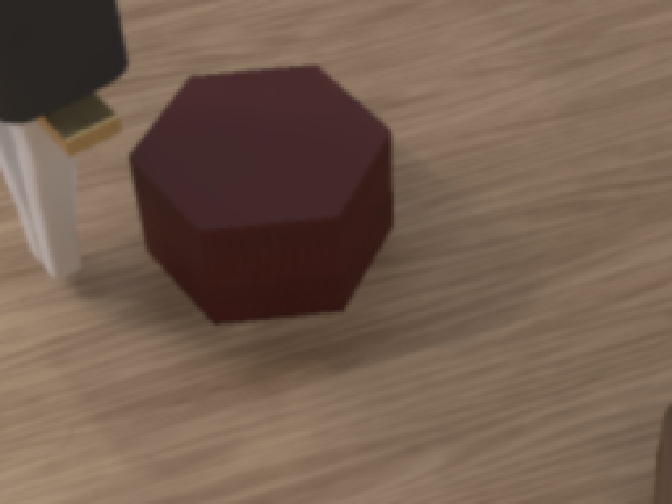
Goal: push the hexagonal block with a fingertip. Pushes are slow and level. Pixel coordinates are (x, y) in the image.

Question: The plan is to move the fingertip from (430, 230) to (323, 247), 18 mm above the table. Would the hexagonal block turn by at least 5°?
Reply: Yes.
